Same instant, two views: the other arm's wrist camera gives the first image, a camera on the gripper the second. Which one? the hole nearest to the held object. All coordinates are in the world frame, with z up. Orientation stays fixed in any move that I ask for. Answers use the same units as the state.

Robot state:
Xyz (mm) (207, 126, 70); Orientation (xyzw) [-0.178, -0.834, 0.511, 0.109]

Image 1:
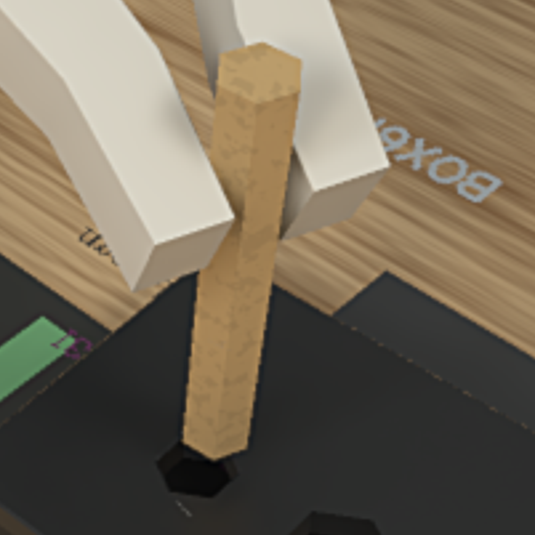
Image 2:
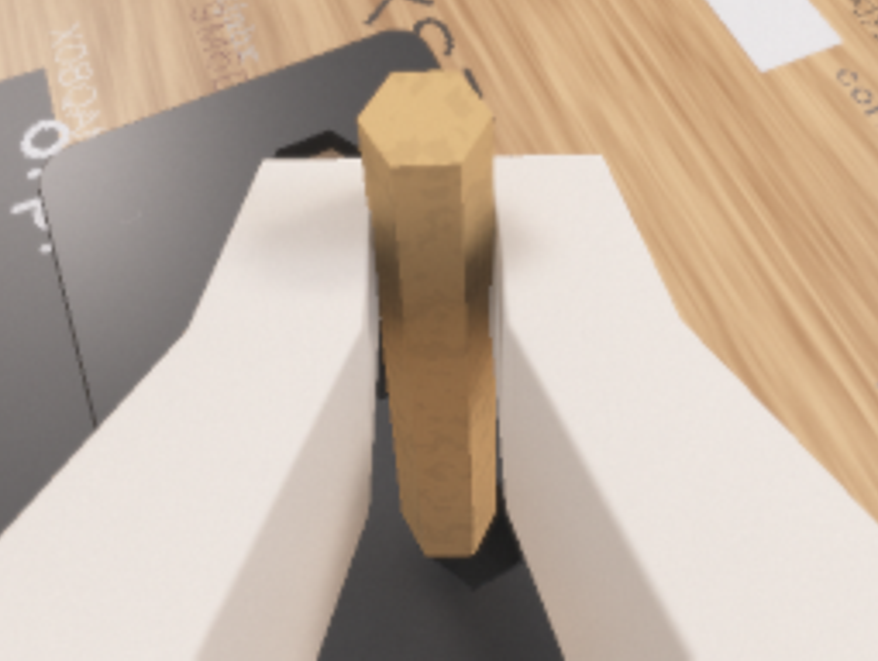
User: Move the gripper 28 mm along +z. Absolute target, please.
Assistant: (207, 126, 98)
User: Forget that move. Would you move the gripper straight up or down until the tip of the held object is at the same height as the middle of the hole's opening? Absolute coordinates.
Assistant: (207, 126, 65)
